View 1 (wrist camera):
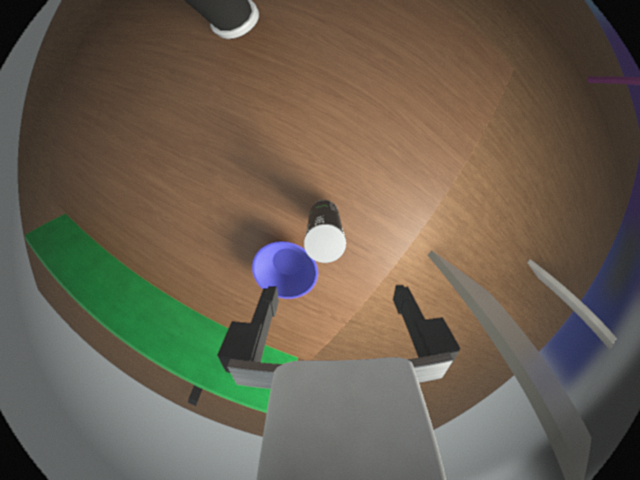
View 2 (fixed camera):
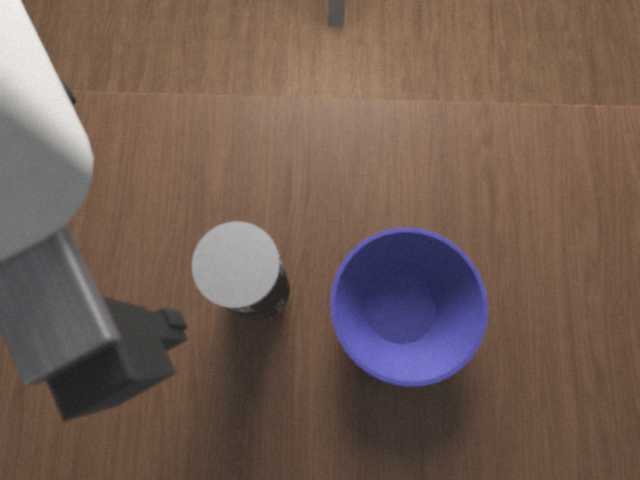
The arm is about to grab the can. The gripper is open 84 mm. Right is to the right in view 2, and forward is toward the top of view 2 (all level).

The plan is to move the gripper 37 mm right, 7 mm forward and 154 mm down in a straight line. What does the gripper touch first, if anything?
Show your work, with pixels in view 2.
Path of the gripper's tip: (107, 211) to (262, 266)
Height above the table: 267 mm to 113 mm
Nothing is in the way.
Answer: Nothing
